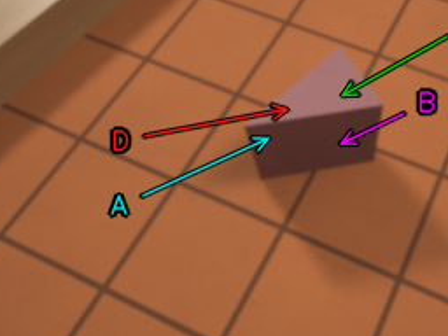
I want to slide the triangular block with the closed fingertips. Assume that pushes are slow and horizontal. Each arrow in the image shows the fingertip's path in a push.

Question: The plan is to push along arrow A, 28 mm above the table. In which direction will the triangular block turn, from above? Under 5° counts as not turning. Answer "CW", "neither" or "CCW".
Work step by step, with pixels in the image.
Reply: The push goes from (142, 195) to (267, 138).
In the image, it goes mostly right.
The center of mass is at (324, 123). Projected to the push's height, it's at (324, 113).
The push's line passes through the center of mass.
Pushing right, through the center of mass, slides it with almost no turn.
Answer: neither
